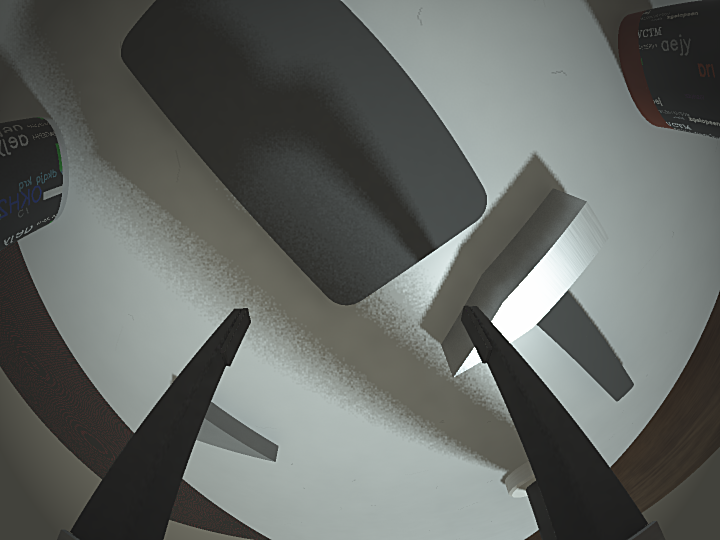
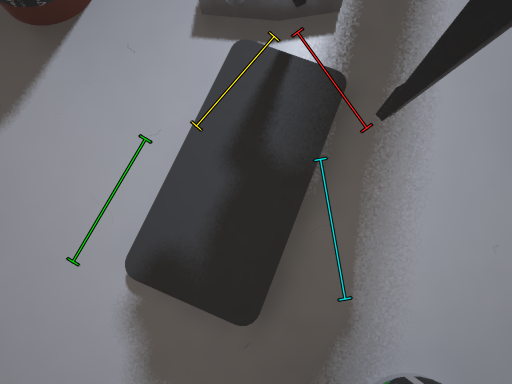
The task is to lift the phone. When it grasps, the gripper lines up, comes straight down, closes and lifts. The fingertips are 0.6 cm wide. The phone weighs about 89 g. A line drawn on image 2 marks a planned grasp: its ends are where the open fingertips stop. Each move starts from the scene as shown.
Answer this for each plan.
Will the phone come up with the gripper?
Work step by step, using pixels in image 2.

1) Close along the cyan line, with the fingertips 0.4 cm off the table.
Open fingertips: [320, 159] and [345, 298]
Way in: a finger hits the phone at [320, 153].
Answer: No.

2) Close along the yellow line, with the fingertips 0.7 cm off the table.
Open fingertips: [196, 125] and [274, 36]
Way in: a finger hits the phone at [197, 129].
Answer: No.
